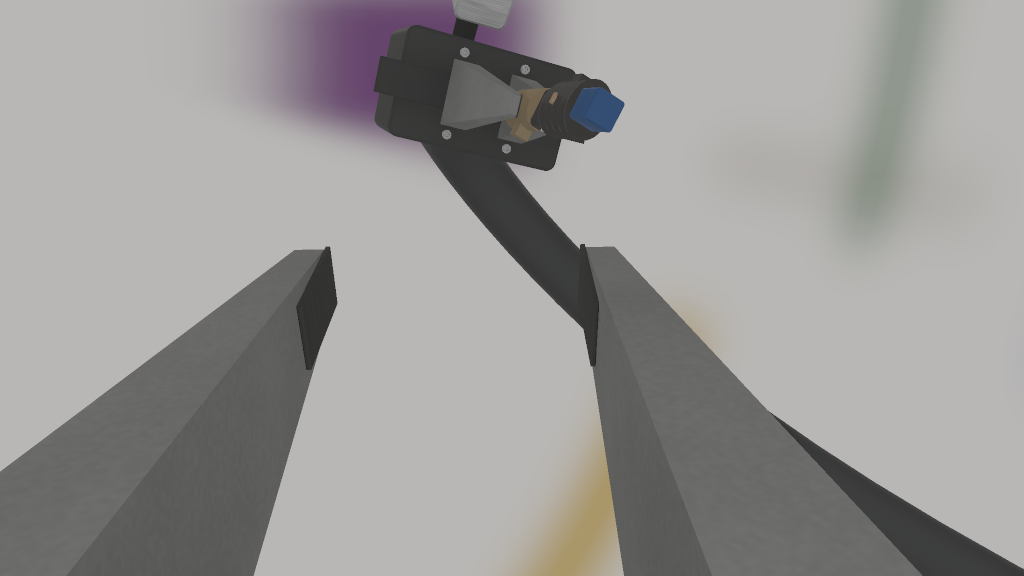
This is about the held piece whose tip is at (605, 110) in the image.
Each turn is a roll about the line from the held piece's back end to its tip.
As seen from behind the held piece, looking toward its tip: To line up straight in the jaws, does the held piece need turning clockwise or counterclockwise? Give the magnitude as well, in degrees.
Clockwise, 15.7°
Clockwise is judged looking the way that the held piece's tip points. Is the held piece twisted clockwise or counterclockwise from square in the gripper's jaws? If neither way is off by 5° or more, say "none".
Counterclockwise
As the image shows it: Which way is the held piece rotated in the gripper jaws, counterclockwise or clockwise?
Clockwise
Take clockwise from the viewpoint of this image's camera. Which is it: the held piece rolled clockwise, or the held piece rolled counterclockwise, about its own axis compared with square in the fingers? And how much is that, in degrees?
Clockwise, 15.7°
